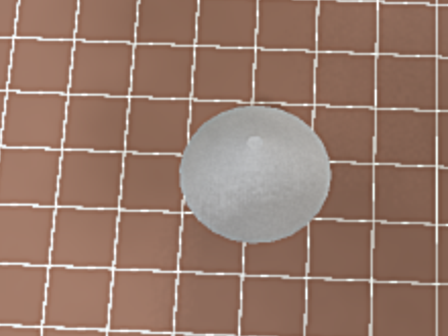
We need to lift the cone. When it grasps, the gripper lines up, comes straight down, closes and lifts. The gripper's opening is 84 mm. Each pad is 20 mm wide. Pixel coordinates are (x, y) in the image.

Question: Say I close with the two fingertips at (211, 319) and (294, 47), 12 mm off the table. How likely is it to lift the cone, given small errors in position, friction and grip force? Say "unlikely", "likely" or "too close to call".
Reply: unlikely
